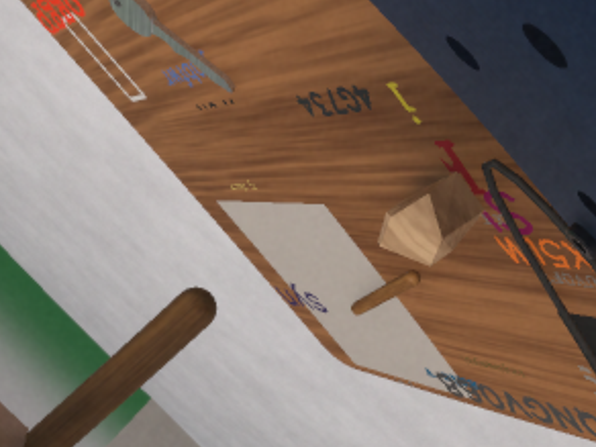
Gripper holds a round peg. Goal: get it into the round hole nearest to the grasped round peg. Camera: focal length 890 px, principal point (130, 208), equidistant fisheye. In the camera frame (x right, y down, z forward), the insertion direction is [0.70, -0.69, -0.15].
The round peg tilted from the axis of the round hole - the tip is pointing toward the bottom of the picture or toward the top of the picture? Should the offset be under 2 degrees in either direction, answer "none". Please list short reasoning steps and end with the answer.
Tip at (210, 294)
20 mm back along its center line: (95, 399)
If it were straight, that would be at (98, 399)
The difference has a component of 1.8 px toward the top of the picture
At about 7.8 px/mm, that's 1.8 / 7.8 = 0.2 mm
Its back end leans asin(0.2 / 20) = 1° that way, so its tip points toward the bottom of the picture
Answer: none

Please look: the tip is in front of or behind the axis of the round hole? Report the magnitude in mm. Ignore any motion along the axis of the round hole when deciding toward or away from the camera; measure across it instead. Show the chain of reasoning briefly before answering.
Tip at (210, 294), round hole at (462, 53)
Gap along the axis ≈ 42.4 mm
Pushed straight in, it lands at (455, 54)
Its miss has a component of 6.1 px away from the viewer
Scale that way ≈ 1.88 px/mm
Offset = 6.1 / 1.88 = 3.2 mm
Answer: Behind, 3.2 mm

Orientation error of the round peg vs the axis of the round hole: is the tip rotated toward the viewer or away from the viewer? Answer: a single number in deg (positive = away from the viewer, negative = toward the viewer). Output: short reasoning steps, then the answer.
If it were straight, the round peg would be seen about 99° from end-on
It's seen about 97° from end-on
Its back end leans 99 - 97 = 2° toward the viewer, so its tip points away from the viewer
Answer: 2
